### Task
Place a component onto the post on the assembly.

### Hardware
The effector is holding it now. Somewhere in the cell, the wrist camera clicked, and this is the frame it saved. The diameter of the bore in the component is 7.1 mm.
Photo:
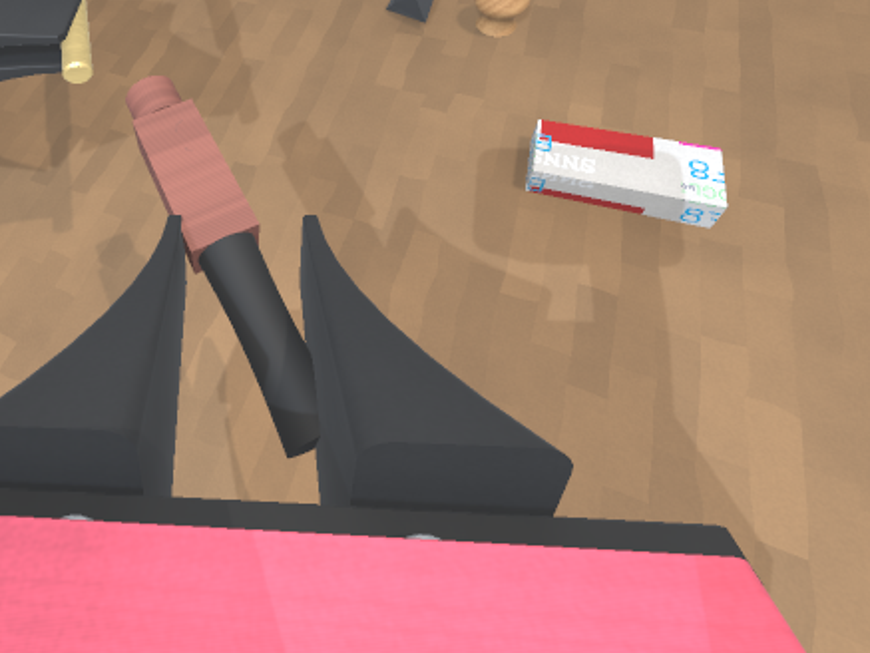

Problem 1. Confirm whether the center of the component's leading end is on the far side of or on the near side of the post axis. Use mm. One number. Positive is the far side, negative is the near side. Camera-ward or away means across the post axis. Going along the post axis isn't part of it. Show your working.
Leading end at (149,93), post at (77,75)
Gap along the axis ≈ 6.9 mm
Pushed straight on, it lands at (145,71)
Its miss has a component of 4.2 px to the far side
Scale that way ≈ 3.08 px/mm
Offset = 4.2 / 3.08 = 1.4 mm
=> 1.4
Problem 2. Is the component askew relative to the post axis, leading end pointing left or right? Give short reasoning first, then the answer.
Leading end at (149,93)
50 mm back along its center line: (245,288)
If it were straight, that would be at (185,301)
The difference has a component of 62.5 px right
At about 5.63 px/mm, that's 62.5 / 5.63 = 11.1 mm
Its rear end leans asin(11.1 / 50) = 13° that way, so its leading end points left
=> left
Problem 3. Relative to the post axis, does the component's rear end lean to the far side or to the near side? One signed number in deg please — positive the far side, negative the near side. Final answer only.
2
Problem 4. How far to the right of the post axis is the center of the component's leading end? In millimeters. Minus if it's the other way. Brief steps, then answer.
Leading end at (149,93), post at (77,75)
Gap along the axis ≈ 6.9 mm
Pushed straight on, it lands at (145,71)
Its miss has a component of 67.8 px right
Scale that way ≈ 4.35 px/mm
Offset = 67.8 / 4.35 = 15.6 mm
=> 15.6
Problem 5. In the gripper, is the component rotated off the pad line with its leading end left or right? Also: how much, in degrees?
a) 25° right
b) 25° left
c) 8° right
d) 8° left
b
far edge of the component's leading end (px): (150,109)
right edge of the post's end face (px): (90,73)
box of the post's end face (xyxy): [65, 66, 90, 83]
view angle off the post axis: 45°
